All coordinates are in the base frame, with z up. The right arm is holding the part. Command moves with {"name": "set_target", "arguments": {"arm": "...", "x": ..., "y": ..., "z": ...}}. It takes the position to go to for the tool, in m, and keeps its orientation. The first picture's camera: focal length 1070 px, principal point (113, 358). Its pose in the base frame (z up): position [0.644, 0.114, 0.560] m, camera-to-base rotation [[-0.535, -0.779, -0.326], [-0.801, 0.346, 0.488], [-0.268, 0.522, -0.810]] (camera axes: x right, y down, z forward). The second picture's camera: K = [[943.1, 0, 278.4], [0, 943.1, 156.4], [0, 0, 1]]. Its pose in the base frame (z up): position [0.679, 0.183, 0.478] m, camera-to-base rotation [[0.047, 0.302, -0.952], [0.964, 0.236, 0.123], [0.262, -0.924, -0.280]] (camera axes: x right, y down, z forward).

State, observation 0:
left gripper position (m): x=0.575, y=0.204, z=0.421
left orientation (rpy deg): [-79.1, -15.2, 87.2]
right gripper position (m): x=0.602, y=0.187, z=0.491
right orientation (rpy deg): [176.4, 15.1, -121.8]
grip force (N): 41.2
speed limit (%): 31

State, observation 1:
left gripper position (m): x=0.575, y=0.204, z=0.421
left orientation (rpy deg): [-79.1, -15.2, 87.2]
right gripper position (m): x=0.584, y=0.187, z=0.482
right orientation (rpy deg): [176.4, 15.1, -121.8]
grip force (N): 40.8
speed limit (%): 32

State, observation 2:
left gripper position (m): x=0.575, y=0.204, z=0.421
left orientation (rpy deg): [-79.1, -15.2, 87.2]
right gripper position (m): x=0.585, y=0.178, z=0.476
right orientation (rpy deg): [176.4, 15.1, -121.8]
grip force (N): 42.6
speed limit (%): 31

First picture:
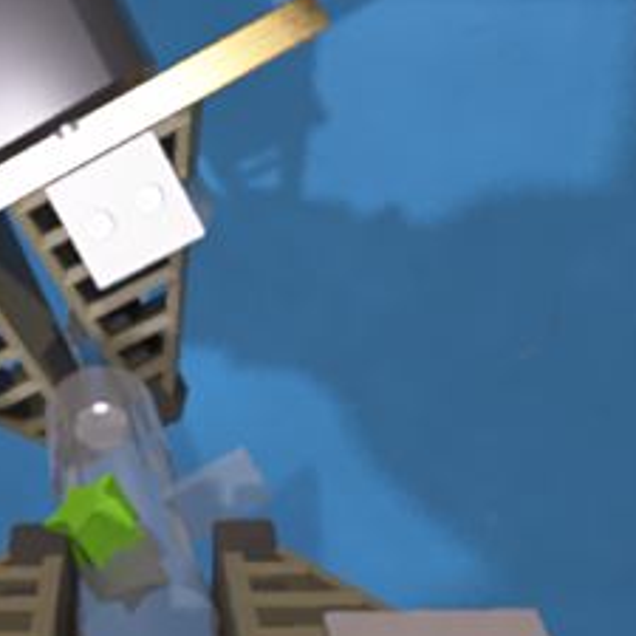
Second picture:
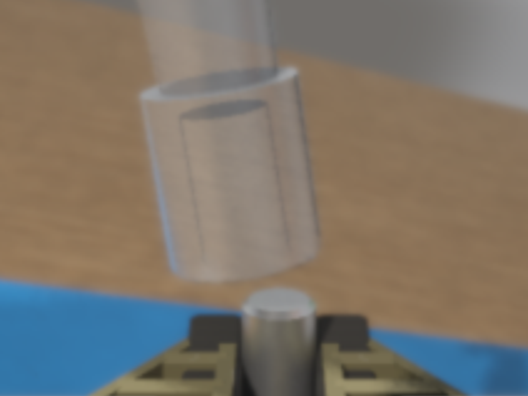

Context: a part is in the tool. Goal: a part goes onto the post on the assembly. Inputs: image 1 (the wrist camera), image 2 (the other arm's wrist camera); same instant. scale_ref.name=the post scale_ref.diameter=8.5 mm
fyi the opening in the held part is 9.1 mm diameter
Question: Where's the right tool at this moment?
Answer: x=0.585, y=0.178, z=0.476
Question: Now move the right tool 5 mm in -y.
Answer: {"name": "set_target", "arguments": {"arm": "right", "x": 0.585, "y": 0.173, "z": 0.476}}
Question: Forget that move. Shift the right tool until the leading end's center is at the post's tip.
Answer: {"name": "set_target", "arguments": {"arm": "right", "x": 0.579, "y": 0.184, "z": 0.469}}
